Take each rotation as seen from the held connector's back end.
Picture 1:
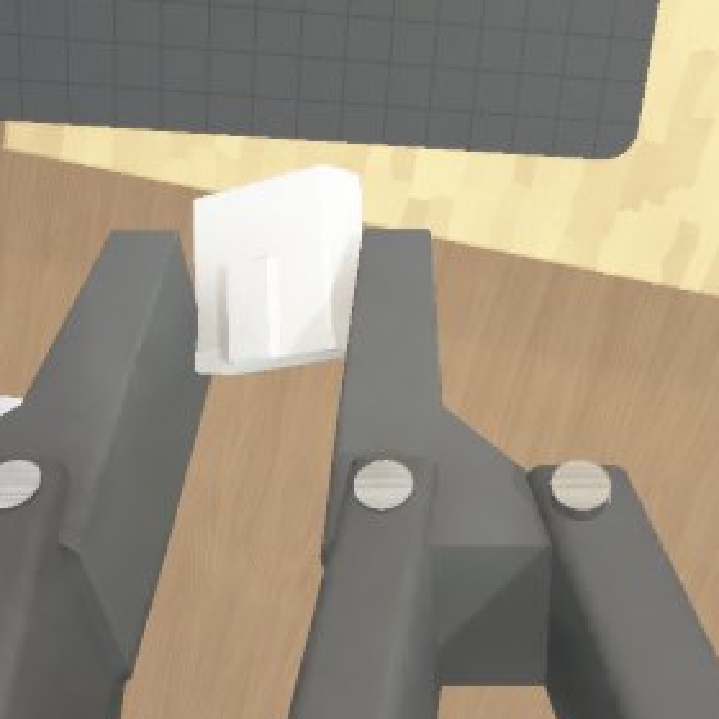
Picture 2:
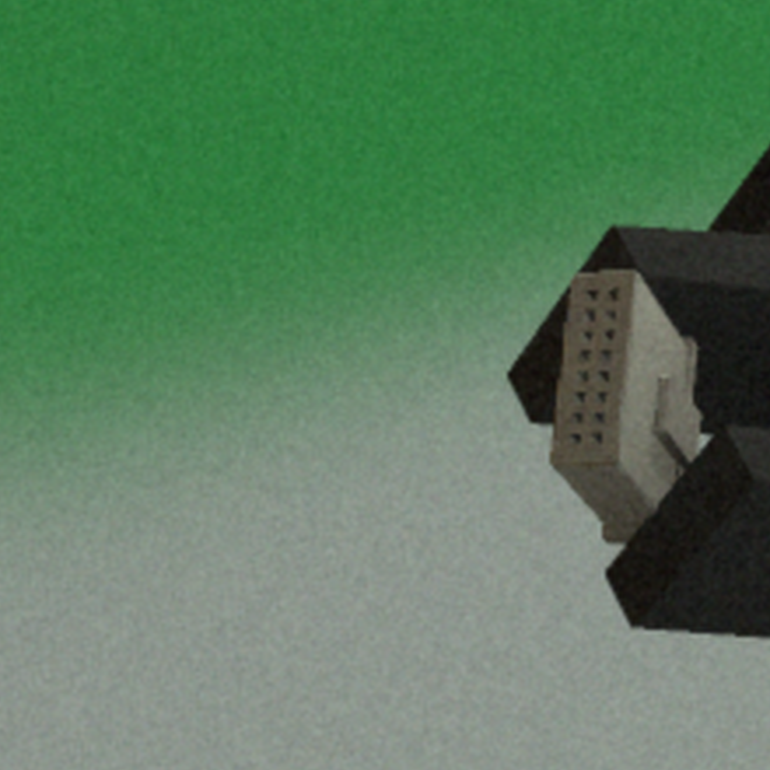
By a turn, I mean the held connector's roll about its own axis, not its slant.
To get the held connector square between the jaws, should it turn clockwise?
Yes
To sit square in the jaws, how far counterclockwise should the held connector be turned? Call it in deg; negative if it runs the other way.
-32
